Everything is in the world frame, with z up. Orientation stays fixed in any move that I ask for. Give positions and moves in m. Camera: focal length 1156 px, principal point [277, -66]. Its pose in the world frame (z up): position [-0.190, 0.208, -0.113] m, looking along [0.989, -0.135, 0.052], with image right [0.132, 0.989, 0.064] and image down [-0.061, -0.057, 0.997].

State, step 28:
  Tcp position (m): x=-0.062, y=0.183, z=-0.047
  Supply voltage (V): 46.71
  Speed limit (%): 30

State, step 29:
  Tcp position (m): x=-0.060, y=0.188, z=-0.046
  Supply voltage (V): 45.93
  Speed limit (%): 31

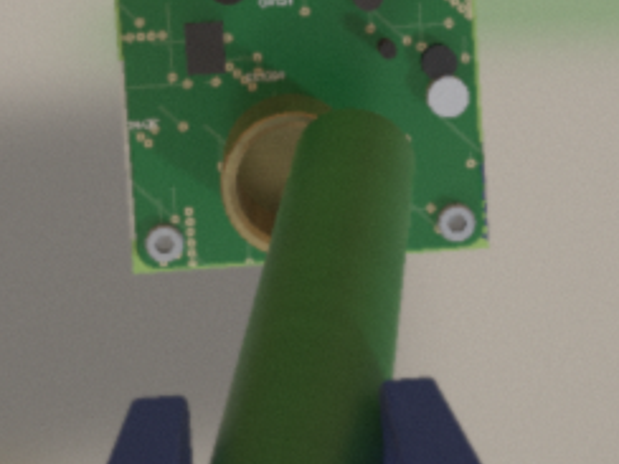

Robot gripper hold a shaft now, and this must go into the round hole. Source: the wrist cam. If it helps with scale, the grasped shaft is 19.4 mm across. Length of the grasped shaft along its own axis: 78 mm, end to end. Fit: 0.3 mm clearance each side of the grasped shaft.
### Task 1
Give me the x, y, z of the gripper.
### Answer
x=-0.060, y=0.188, z=-0.046
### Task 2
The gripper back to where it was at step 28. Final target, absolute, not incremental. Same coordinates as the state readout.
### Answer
x=-0.062, y=0.183, z=-0.047
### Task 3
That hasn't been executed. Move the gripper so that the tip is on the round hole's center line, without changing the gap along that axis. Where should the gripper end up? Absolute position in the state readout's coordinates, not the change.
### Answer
x=-0.062, y=0.178, z=-0.040
